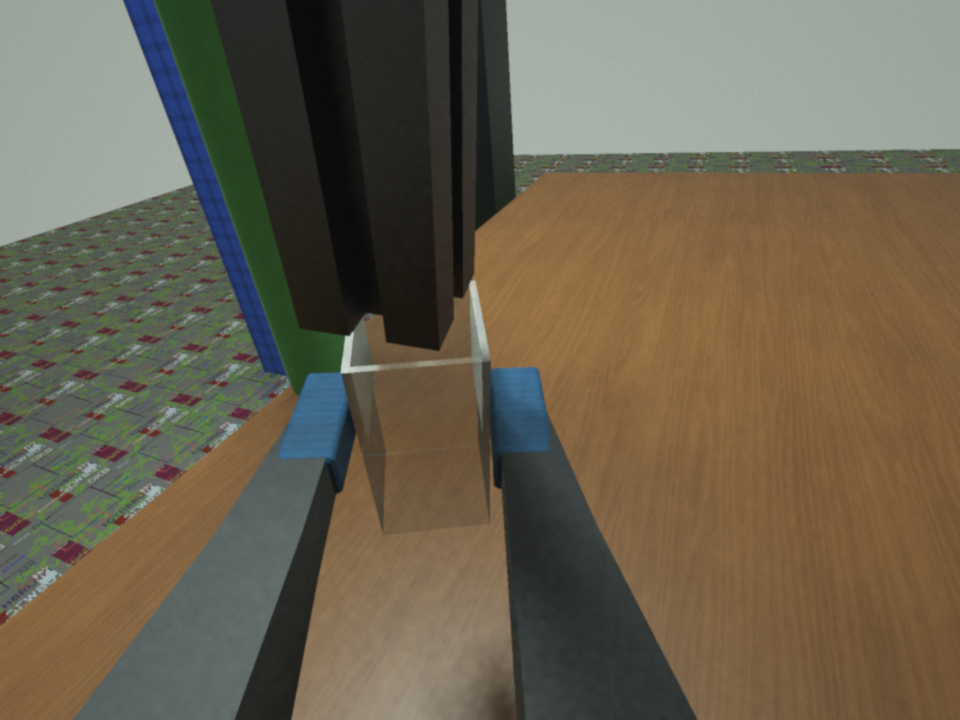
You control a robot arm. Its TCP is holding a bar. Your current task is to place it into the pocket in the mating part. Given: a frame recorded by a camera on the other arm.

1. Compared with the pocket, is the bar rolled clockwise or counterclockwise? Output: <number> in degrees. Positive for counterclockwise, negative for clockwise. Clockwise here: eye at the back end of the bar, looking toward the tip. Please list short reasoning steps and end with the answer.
Across its tip, its midline runs from [331, 289] to [458, 308]
Matched to the pocket, that would run from [324, 302] to [460, 295]
So it's rolled about 19° clockwise
Final answer: -19
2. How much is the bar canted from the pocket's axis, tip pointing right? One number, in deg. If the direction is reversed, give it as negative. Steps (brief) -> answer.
Tip at [393, 298]
30 mm back along its center line: [367, 70]
If it were straight, that would be at [359, 70]
The difference has a component of 8.1 px right
At about 9.26 px/mm, that's 8.1 / 9.26 = 0.9 mm
Its back end leans asin(0.9 / 30) = 2° that way, so its tip points left
Final answer: -2
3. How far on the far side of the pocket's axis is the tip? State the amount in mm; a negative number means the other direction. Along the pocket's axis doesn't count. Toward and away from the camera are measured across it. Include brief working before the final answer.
Tip at [393, 298], pocket at [415, 322]
Gap along the axis ≈ 12.1 mm
Pushed straight in, it lands at [402, 359]
Its miss has a component of 36.0 px to the near side
Scale that way ≈ 3.65 px/mm
Offset = 36.0 / 3.65 = 9.9 mm
Final answer: -9.9
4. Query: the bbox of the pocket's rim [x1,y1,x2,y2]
[349, 284, 482, 367]
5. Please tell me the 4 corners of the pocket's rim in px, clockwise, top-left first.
[358, 292], [469, 284], [482, 356], [349, 367]
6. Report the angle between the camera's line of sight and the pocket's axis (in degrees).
53 deg
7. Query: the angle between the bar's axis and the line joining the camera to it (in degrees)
56 deg
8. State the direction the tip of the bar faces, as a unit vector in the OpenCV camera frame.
[-0.01, 0.75, 0.66]
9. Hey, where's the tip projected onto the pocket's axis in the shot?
[408, 262]
